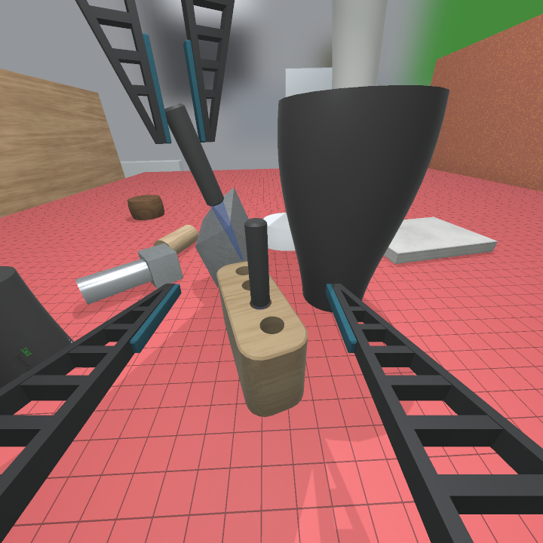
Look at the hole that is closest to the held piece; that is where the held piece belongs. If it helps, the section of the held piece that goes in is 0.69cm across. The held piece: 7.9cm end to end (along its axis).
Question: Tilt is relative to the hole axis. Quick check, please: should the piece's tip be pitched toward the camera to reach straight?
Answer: Yes
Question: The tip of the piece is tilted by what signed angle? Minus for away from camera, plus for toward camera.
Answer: -6.9°
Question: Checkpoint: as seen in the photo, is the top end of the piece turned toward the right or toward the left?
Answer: left
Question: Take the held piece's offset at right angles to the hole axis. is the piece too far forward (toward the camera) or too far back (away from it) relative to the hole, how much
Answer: too far back, 2.1 mm
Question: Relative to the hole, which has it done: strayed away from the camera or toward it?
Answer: away
